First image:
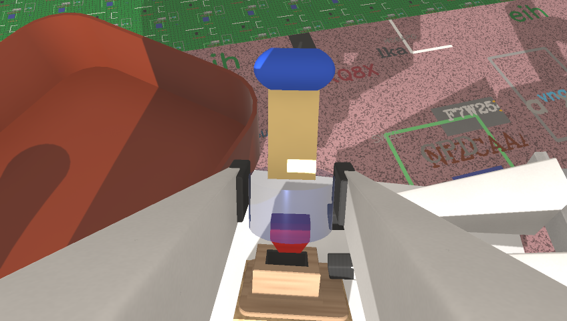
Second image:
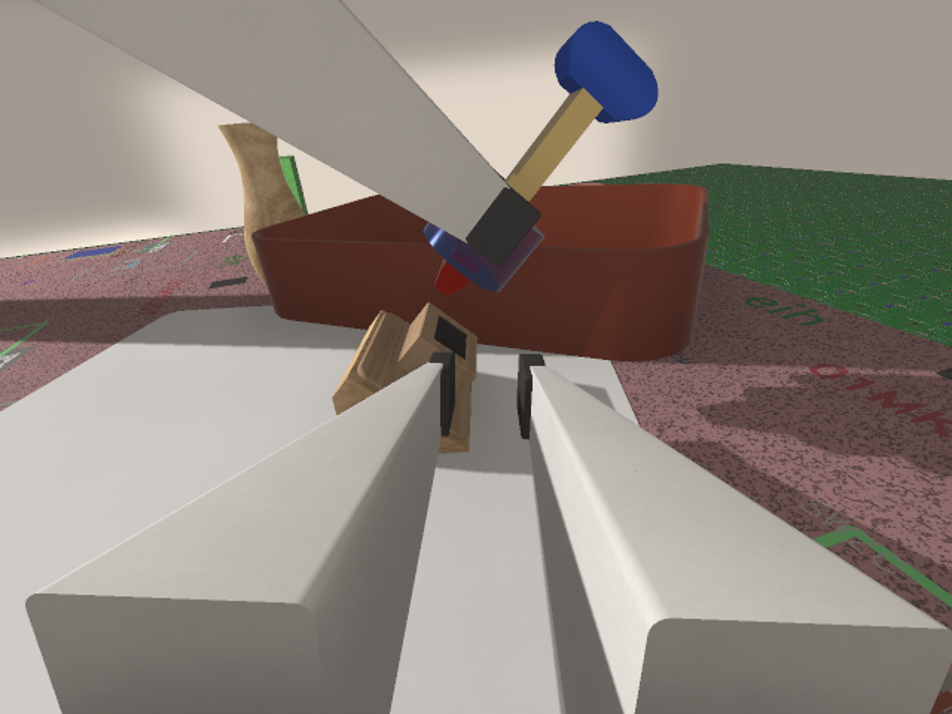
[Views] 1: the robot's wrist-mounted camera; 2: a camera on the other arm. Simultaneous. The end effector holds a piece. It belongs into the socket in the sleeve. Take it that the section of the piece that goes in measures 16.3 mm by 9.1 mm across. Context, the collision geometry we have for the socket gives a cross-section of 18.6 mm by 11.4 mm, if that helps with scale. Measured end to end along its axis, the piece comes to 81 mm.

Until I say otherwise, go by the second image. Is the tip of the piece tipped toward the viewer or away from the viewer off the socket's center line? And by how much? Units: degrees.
2 deg toward

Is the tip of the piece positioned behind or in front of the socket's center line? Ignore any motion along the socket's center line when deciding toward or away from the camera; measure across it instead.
in front

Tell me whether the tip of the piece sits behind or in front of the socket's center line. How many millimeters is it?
3 mm in front
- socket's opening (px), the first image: (287, 257)
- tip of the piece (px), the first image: (289, 249)
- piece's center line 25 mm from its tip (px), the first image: (291, 195)
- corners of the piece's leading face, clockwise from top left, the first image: (279, 246), (300, 246), (300, 253), (278, 252)
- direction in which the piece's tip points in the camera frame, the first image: [-0.02, 0.96, 0.29]
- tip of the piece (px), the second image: (441, 287)
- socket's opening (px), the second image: (451, 336)
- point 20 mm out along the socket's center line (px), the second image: (487, 293)
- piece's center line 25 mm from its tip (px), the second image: (489, 225)
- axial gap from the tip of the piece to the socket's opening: 13 mm
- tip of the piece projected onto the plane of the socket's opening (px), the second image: (419, 315)
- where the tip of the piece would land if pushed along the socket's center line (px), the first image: (288, 274)

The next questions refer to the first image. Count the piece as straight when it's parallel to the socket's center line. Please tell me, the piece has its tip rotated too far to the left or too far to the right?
Too far to the right.

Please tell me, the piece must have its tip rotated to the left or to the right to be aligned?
To the left.
